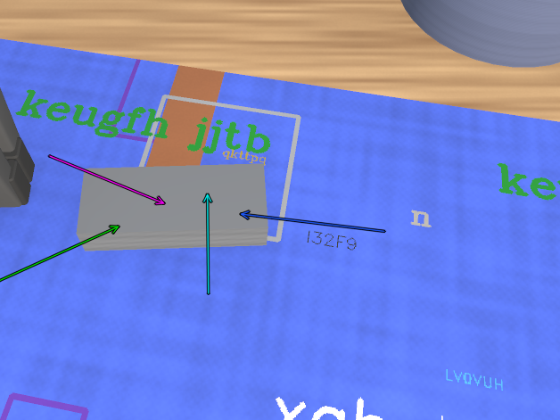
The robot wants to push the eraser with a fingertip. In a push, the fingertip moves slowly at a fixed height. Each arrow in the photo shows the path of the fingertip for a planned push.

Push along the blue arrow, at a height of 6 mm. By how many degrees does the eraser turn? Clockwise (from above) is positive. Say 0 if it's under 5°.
0
